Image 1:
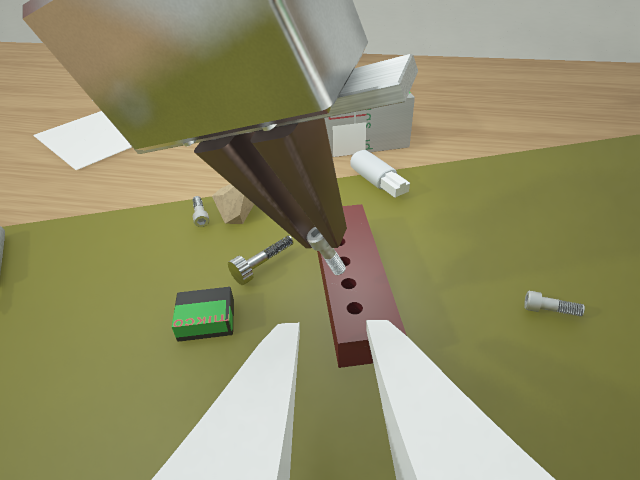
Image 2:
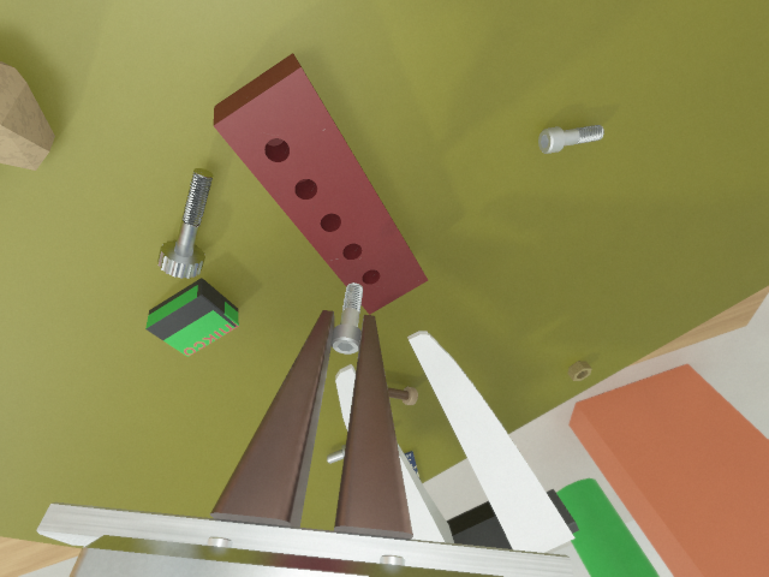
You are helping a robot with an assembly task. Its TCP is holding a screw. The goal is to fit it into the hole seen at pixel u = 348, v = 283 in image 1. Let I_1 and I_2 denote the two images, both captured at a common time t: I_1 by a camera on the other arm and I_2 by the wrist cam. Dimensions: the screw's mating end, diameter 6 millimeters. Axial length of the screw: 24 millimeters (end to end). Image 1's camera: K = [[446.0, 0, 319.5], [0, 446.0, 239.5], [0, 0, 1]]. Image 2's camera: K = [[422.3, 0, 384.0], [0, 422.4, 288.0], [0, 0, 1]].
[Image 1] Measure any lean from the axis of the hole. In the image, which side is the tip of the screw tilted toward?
Right
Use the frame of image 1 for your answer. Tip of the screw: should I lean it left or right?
Left.
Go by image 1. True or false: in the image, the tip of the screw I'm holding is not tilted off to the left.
True
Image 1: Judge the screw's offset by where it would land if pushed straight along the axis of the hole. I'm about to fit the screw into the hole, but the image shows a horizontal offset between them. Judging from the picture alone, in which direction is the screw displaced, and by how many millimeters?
Left, 4.1 mm.
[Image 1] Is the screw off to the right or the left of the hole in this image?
The left
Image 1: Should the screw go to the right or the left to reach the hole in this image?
The right
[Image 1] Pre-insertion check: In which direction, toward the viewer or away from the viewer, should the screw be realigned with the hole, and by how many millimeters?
Away from the viewer, 4.8 mm
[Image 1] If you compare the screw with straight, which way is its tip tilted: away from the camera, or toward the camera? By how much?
Away from the camera, 3 degrees
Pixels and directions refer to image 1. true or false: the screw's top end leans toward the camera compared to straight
true
